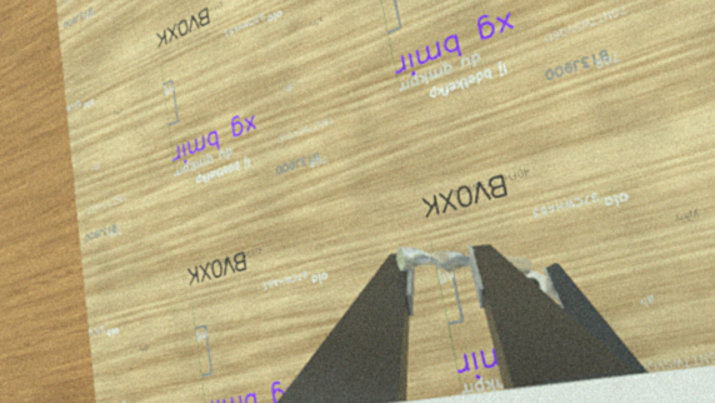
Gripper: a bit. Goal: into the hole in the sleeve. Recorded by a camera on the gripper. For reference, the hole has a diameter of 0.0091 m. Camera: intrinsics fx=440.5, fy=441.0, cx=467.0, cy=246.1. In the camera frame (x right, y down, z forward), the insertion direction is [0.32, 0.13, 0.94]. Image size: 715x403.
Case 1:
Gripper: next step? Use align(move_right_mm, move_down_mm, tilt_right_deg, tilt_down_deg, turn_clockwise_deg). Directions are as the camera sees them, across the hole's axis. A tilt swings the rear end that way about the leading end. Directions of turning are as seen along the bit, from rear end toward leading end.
align(-0.8, 7.8, 24, -2, 0)

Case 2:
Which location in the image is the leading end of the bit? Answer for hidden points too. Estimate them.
(525, 266)

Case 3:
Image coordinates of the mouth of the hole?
(530, 286)

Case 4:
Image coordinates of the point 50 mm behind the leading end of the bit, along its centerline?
(439, 261)

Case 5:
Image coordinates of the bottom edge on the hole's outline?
(530, 297)

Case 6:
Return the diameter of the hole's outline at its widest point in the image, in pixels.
20 px

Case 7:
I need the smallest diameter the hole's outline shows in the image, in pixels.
20 px

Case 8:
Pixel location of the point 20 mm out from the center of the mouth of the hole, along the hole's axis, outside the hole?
(521, 284)

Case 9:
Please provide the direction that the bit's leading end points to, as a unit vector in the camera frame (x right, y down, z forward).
[0.67, 0.07, 0.73]

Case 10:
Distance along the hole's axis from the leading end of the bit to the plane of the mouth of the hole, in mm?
Can't tell exactly from nearly end-on: roughly 3 to 25 mm. A look from the side would help.

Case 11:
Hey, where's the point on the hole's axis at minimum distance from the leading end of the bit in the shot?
(523, 285)

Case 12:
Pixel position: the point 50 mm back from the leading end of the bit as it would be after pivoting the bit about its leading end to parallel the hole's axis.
(493, 253)

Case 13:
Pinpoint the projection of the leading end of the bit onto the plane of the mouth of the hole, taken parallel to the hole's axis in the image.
(531, 269)
